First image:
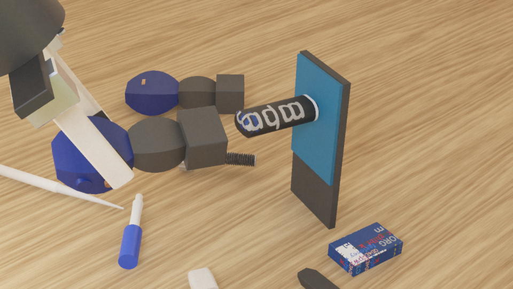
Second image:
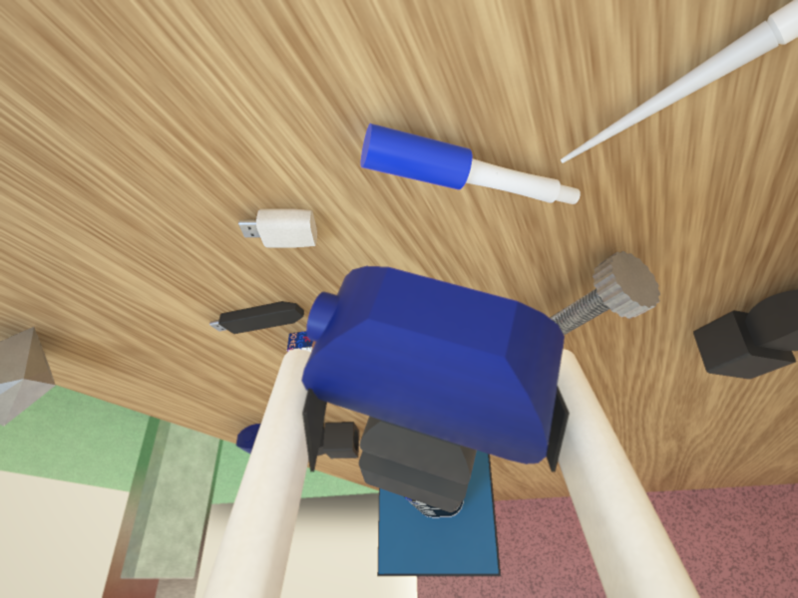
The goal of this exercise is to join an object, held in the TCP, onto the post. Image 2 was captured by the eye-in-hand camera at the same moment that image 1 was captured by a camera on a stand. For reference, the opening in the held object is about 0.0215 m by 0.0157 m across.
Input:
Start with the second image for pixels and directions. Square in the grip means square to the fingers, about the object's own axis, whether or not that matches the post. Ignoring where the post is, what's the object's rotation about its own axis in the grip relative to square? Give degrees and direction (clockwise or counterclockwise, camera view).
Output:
17.7° clockwise
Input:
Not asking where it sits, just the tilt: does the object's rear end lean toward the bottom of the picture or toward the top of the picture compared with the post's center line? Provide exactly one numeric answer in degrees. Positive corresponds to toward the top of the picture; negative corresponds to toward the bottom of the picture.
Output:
0.1
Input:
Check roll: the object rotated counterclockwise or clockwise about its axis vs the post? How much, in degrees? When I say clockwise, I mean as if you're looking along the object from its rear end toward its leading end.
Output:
Clockwise, 17.7°
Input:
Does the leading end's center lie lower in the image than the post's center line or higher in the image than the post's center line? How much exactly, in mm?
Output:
Higher, 3.0 mm
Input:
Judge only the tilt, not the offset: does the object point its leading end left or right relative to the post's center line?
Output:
Left
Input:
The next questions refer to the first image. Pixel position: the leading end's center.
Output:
[219, 134]
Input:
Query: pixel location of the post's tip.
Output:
[240, 125]
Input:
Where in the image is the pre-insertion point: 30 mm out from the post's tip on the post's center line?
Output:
[194, 136]
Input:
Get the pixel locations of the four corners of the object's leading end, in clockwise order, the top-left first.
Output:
[214, 104], [228, 140], [224, 165], [211, 129]
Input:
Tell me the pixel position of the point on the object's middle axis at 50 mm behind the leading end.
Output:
[135, 147]
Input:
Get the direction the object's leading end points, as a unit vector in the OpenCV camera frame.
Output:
[0.94, -0.15, 0.29]
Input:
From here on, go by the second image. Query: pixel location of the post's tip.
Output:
[425, 478]
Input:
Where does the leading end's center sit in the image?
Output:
[418, 460]
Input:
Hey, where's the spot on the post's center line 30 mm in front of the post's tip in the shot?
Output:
[411, 458]
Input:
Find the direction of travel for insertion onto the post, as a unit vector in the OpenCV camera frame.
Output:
[0.17, 0.50, 0.85]
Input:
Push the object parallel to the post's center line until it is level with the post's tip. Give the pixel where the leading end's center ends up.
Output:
[424, 468]
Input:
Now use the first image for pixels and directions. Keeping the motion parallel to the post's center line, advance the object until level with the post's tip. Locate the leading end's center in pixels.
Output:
[240, 129]
